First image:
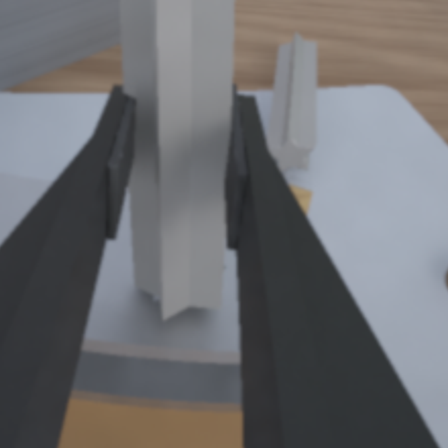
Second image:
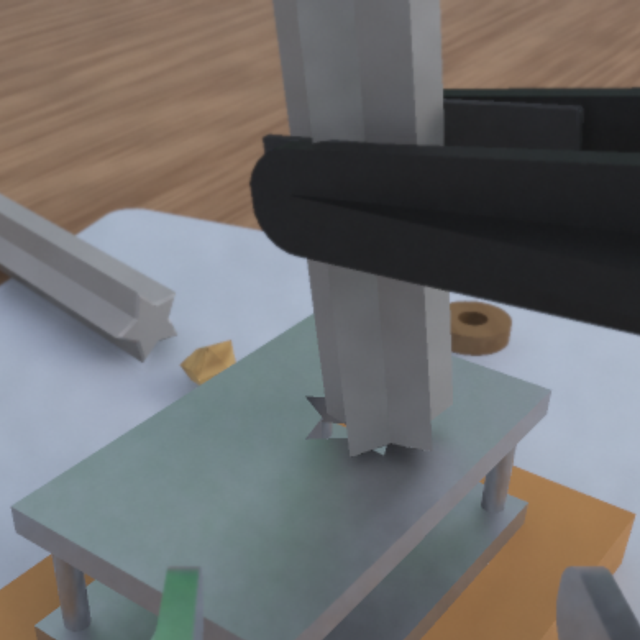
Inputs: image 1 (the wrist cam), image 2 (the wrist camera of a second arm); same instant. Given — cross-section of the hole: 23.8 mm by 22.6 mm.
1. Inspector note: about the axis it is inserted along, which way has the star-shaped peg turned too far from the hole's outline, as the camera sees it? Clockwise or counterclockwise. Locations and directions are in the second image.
counterclockwise
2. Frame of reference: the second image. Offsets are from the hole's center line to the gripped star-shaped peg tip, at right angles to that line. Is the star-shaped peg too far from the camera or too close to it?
Too close to the camera, by 3.5 mm.
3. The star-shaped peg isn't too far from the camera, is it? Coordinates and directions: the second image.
No, it isn't.
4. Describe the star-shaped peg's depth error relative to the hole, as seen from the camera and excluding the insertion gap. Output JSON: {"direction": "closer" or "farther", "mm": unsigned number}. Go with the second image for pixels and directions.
{"direction": "closer", "mm": 3.5}
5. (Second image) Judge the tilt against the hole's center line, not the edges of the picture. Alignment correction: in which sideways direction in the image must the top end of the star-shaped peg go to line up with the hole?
Right
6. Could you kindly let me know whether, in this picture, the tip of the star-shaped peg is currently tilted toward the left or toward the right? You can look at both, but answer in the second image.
The tip is tilted toward the right.
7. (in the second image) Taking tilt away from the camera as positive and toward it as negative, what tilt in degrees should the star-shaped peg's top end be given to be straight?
+3.3°
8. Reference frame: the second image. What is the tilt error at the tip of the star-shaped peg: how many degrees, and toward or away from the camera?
3.3° away from the camera
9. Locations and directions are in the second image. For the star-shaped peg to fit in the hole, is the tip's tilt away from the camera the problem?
Yes
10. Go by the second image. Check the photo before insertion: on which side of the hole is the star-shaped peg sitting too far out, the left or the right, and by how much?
The right, 5.8 mm
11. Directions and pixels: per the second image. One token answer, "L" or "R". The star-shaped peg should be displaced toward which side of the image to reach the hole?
L
